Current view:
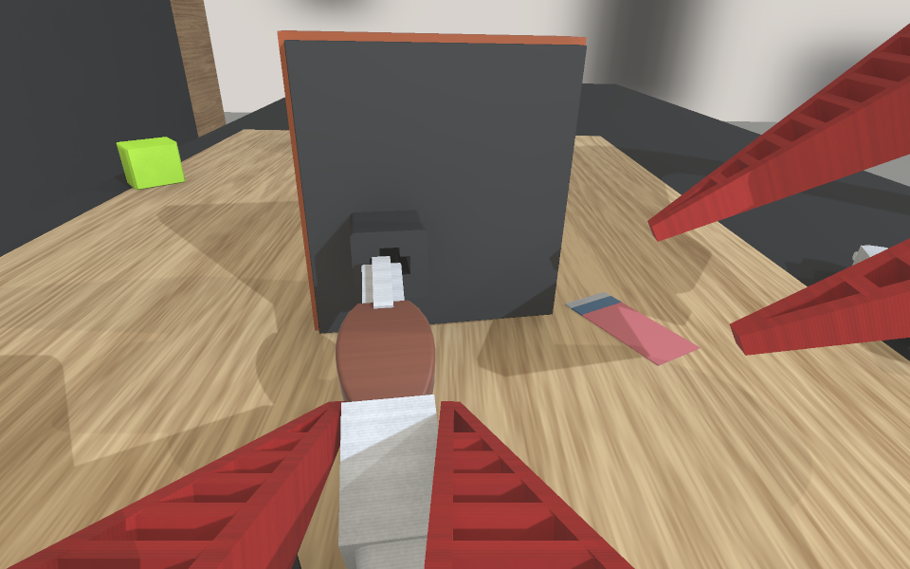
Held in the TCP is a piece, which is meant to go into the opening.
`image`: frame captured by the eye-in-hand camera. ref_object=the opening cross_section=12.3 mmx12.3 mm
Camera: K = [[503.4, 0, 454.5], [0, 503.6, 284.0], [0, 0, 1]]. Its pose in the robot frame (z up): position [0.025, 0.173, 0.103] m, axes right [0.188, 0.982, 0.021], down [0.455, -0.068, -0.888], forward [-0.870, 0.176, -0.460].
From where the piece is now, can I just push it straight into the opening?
Not yet. Swing the piece's tail end 3.9 degrees right and 18.8 degrees toward the camera, pivoting on its tip. Move the piece 2.7 mm right and 1.8 mm away from the camera. Then guide it straight in.
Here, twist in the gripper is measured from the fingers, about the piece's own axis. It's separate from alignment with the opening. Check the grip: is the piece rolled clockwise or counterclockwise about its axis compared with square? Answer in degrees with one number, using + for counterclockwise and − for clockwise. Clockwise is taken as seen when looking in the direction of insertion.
-3.2
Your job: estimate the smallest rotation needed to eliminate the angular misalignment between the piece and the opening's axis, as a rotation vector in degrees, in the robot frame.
[0, -19, 2]
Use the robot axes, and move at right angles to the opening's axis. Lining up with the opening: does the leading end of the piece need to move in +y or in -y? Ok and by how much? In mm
2.9 mm +y
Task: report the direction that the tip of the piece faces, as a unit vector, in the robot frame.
[-0.94, 0.04, 0.33]
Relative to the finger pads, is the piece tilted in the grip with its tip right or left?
left
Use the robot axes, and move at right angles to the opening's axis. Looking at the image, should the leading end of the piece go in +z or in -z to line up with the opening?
-z
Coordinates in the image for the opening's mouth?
(390, 266)
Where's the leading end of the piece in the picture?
(381, 269)
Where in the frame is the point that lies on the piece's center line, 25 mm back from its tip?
(385, 336)
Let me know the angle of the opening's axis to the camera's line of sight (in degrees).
25.5
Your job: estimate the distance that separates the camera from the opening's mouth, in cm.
15.6 cm
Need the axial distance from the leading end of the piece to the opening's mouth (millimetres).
5.3
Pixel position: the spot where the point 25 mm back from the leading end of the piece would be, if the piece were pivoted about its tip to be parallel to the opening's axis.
(387, 312)
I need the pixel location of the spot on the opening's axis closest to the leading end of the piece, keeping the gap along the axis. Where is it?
(391, 273)
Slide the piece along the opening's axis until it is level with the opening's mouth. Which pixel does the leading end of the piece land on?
(380, 262)
